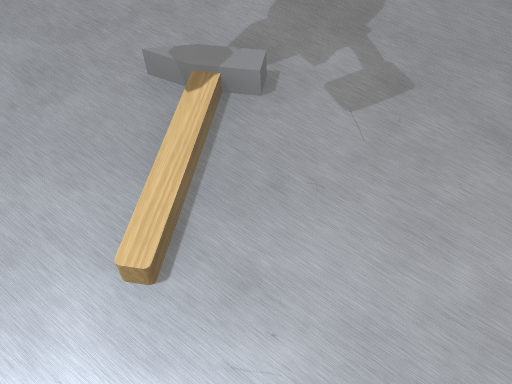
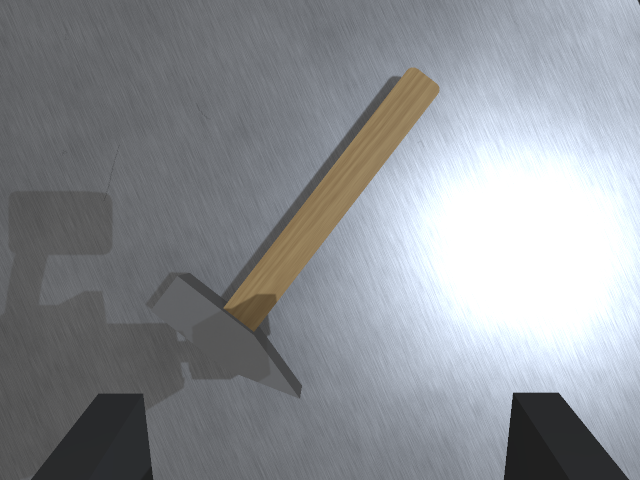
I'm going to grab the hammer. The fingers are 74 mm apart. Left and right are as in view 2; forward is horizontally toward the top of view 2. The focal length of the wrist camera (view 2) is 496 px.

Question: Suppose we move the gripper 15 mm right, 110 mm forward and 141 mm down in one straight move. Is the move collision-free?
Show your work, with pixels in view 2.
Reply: Path of the gripper's tip: (327, 436) to (356, 98)
Height above the table: 171 mm to 30 mm
Nothing is in the way.
Answer: Yes.
